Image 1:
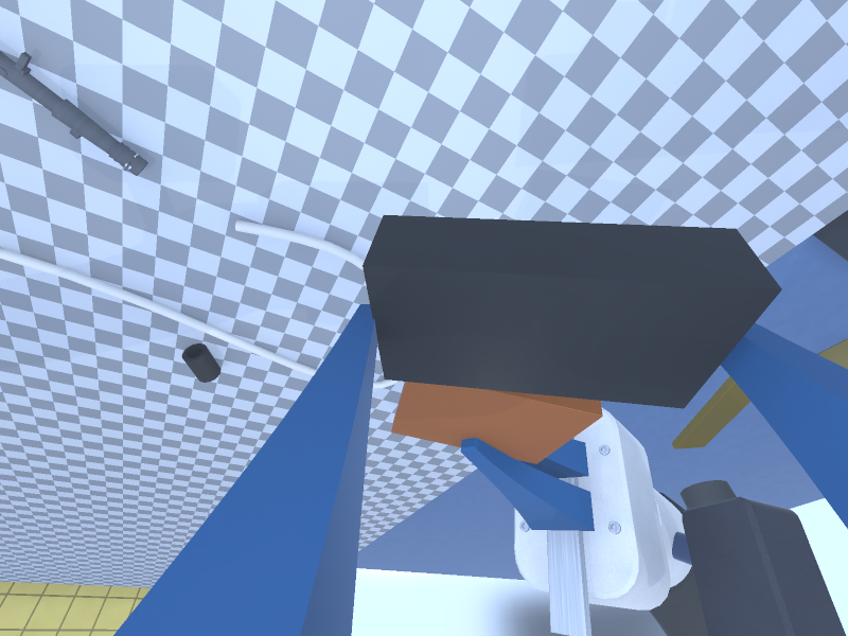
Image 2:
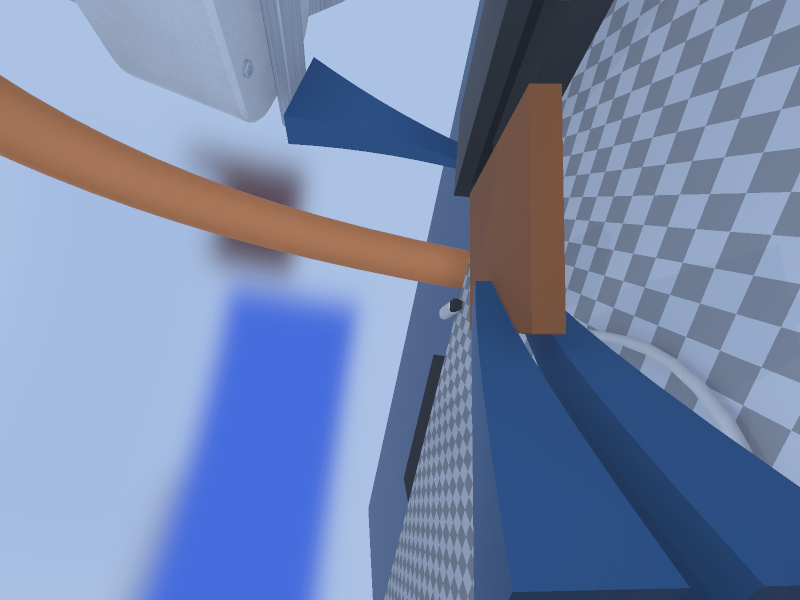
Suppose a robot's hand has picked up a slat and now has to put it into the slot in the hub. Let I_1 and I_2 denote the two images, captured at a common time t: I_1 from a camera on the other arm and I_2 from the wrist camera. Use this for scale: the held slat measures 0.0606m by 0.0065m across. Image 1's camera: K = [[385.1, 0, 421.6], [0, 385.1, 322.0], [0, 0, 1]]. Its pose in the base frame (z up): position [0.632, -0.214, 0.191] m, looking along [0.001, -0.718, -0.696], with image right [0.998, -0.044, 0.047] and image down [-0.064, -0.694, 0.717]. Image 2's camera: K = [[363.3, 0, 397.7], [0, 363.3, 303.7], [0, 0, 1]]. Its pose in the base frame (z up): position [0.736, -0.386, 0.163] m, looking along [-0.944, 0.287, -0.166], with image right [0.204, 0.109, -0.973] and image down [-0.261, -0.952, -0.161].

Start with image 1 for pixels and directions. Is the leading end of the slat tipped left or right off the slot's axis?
right

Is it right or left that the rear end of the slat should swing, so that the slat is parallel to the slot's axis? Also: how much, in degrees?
right, 14°

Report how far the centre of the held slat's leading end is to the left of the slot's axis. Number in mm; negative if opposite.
+3.2

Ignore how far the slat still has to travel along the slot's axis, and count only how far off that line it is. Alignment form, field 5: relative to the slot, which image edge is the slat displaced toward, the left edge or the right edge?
Left edge

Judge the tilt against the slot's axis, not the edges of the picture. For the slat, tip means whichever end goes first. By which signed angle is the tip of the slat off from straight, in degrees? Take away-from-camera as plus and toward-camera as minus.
-3°

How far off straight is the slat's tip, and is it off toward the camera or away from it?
3°, toward the camera

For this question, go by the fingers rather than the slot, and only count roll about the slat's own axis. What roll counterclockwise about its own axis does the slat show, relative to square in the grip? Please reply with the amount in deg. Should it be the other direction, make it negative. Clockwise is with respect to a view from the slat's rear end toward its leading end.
+1

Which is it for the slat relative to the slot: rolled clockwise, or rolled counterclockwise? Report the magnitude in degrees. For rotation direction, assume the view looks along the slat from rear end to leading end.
0°
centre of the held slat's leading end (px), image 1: (507, 385)
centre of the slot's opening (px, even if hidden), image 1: (522, 367)
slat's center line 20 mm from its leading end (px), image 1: (487, 411)
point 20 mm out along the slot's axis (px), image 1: (513, 405)
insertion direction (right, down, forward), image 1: [-0.04, -0.70, -0.72]
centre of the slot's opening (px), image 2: (506, 119)
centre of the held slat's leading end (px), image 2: (502, 154)
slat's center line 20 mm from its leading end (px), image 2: (502, 224)
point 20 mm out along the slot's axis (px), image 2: (504, 180)
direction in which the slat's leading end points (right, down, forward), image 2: [0.01, -1.00, 0.06]
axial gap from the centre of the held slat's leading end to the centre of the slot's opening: 9.1 mm
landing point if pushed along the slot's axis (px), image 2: (503, 128)
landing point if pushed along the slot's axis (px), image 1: (510, 366)

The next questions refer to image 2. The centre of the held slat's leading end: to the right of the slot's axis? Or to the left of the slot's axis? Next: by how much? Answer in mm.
left, 0.8 mm
